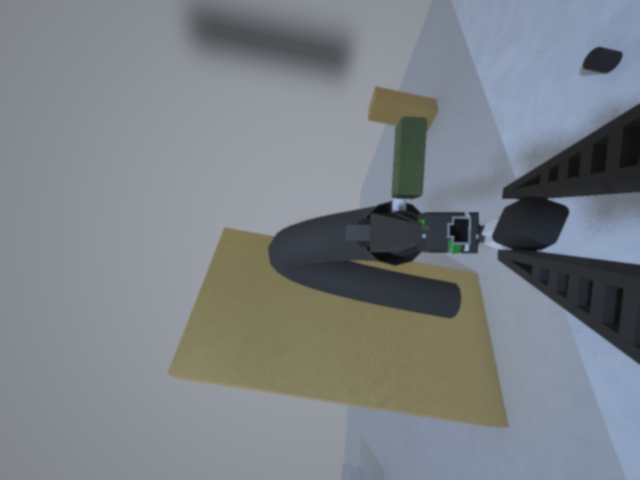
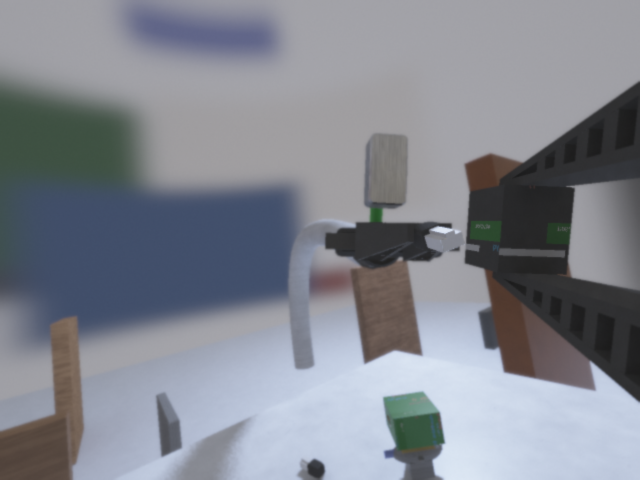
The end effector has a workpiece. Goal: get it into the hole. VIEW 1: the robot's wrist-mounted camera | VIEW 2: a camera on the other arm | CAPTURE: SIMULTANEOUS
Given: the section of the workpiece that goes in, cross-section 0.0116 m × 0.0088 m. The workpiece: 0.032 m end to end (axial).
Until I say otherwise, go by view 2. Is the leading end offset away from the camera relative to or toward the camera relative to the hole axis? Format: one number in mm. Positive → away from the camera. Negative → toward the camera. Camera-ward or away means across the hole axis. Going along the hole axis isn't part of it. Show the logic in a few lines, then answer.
View 2: leading end at [453, 242], hole at [488, 238]
View 1: leading end at [497, 234], hole at [461, 230]
Let g be the gap along the axis, d the offset away from view 2's camera, and s the offset downward in view 2
s ≈ 3.2 mm
In view 2 it looks 14.3 mm out along the axis: 0.54 g - 0.84 d + 0.02 s = 14.3
In view 1 it looks 1.6 mm across the axis (down is positive): 1.0 d - 0.06 s = 1.6
Solving: g = 29.2 mm, d = 1.8 mm
=> 1.8
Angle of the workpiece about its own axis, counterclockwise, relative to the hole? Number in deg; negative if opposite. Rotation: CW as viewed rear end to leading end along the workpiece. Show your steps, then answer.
Across its leading end, its midline runs from [450, 233] to [455, 250]
Matched to the hole, that would run from [454, 233] to [451, 251]
So it's rolled about 23° clockwise
=> -23
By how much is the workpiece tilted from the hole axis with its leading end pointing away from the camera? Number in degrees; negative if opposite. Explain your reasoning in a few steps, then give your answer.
Leading end at [453, 242]
30 mm back along its center line: [421, 233]
If it were straight, that would be at [427, 238]
The difference has a component of 7.0 px toward the camera
At about 1.69 px/mm, that's 7.0 / 1.69 = 4.1 mm
Its rear end leans asin(4.1 / 30) = 8° that way, so its leading end points away from the camera
=> 8
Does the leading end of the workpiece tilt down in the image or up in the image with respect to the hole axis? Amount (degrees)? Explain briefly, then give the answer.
Leading end at [453, 242]
30 mm back along its center line: [421, 233]
If it were straight, that would be at [427, 238]
The difference has a component of 3.9 px up in the image
At about 1.72 px/mm, that's 3.9 / 1.72 = 2.3 mm
Its rear end leans asin(2.3 / 30) = 4° that way, so its leading end points down in the image
=> Down, 4°
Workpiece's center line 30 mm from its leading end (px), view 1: [539, 221]
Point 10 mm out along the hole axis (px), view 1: [469, 230]
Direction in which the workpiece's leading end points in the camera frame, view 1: [0.20, 0.10, 0.97]
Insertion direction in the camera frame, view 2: [0.02, 0.07, -1.00]
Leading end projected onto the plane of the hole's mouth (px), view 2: [492, 247]
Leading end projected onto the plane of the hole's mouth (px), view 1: [468, 233]
